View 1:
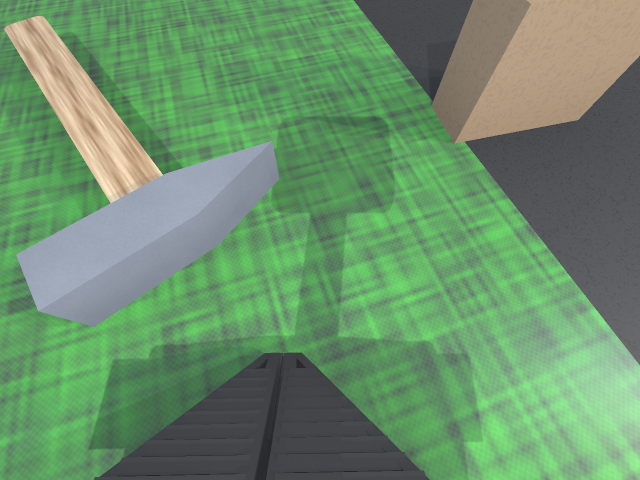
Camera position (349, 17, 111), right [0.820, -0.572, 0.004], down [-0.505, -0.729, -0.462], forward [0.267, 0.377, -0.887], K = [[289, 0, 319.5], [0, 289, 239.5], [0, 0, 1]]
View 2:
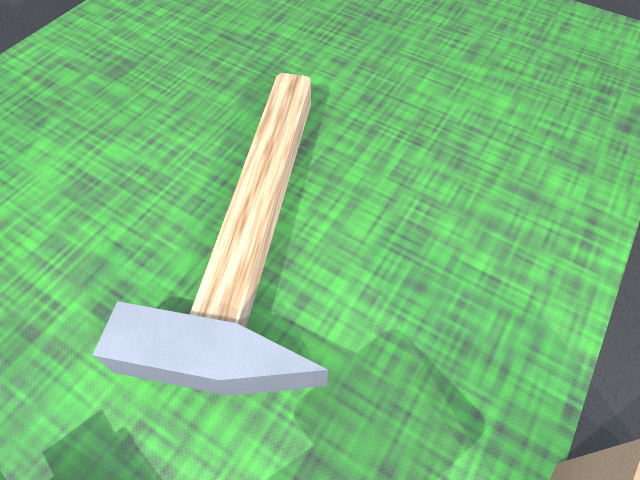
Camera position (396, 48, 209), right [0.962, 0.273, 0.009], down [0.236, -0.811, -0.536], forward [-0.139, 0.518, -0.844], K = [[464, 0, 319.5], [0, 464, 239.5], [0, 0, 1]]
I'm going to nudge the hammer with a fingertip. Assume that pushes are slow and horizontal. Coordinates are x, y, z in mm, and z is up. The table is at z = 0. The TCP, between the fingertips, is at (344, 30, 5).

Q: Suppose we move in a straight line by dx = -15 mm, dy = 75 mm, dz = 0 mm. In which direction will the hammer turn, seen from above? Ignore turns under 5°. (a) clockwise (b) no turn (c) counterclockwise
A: b

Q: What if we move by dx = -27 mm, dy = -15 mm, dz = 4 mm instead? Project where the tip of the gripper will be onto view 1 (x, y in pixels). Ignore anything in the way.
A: (228, 467)
